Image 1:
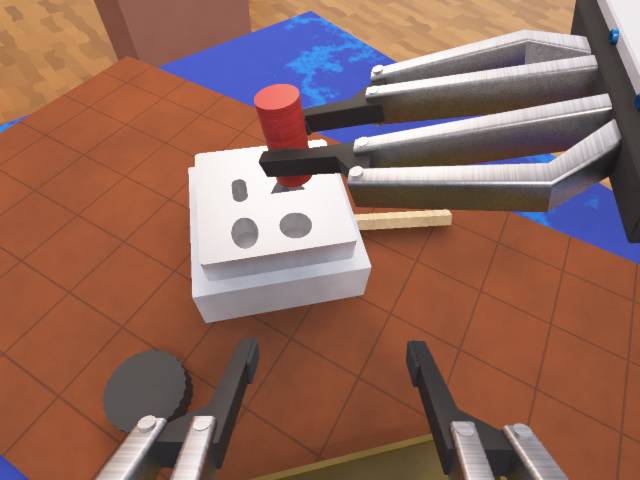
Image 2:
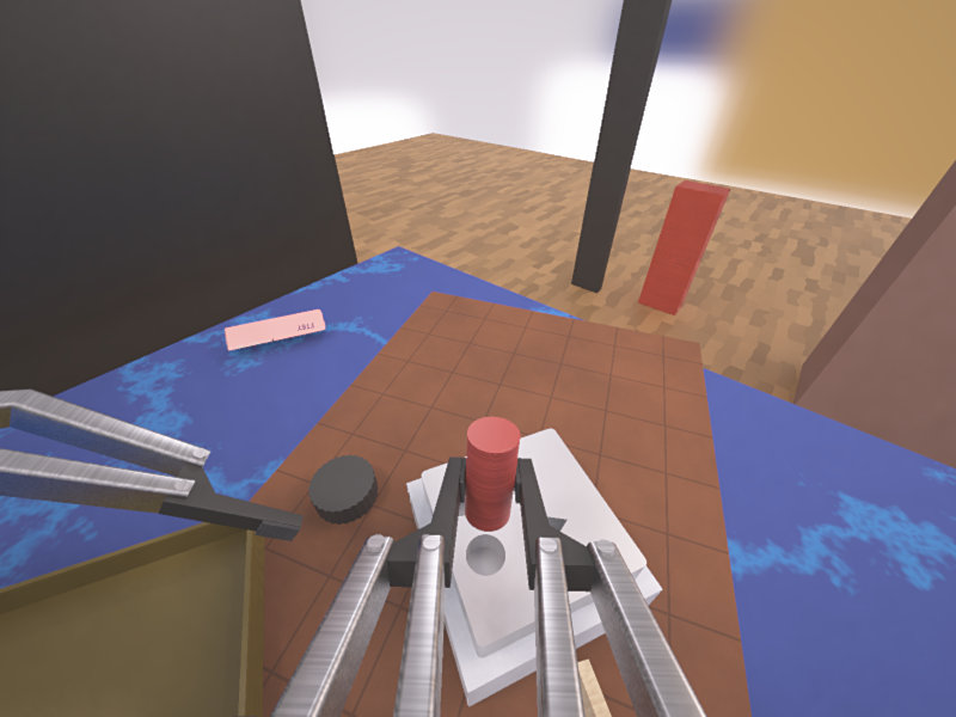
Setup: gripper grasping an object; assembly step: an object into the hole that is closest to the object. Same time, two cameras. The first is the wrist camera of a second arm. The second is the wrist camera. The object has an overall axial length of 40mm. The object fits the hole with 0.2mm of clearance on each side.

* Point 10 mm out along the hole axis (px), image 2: [486, 544]
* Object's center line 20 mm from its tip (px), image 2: [490, 475]
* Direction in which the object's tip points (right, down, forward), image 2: [-0.04, 0.86, 0.51]
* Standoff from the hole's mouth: 40 mm
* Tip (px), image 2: [487, 511]
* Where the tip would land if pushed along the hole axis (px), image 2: [485, 554]

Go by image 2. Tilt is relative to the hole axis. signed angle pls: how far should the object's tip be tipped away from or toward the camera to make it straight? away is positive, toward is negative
+9.8°
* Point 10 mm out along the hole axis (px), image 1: [295, 213]
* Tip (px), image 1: [294, 174]
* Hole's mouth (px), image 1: [295, 225]
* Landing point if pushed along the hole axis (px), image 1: [295, 225]
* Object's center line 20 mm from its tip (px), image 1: [286, 138]
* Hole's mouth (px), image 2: [485, 554]

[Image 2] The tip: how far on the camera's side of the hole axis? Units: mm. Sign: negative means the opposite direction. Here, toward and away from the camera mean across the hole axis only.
0

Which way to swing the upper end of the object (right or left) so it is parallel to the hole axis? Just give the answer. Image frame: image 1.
Right
